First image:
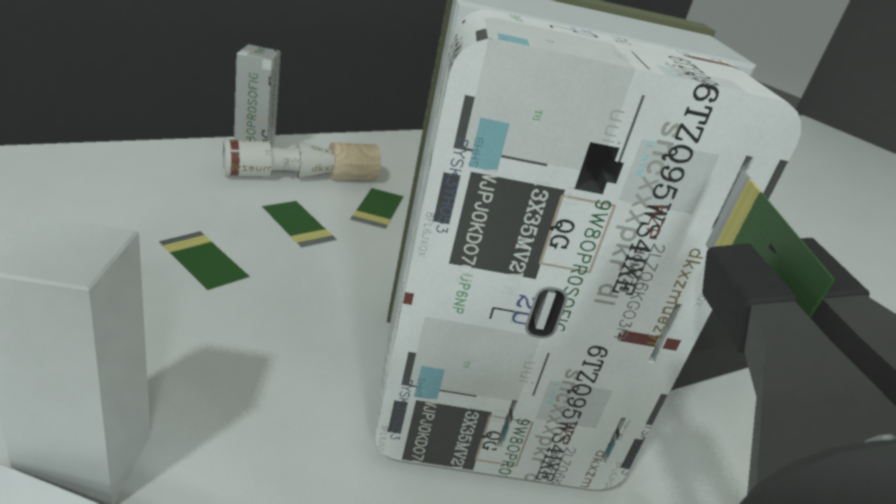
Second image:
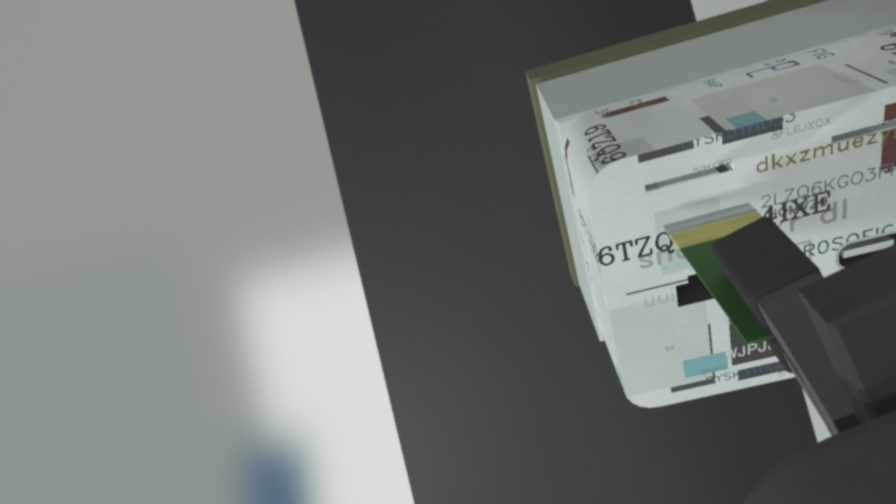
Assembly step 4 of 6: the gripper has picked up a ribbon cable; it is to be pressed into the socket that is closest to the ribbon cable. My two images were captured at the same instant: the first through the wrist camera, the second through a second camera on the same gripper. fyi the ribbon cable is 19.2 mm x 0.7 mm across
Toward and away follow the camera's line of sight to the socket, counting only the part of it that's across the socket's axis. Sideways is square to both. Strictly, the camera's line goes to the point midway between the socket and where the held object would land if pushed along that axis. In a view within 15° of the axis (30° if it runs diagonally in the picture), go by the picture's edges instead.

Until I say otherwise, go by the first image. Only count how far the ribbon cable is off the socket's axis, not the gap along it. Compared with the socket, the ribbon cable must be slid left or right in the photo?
Right
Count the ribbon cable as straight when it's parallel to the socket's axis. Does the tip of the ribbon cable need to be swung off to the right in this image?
No.
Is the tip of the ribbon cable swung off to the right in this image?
Yes.
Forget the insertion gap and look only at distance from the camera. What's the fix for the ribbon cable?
Move it away from the camera.
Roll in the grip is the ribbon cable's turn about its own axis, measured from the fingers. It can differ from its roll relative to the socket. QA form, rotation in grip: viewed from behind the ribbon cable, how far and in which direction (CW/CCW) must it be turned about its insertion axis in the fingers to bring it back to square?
18° CCW
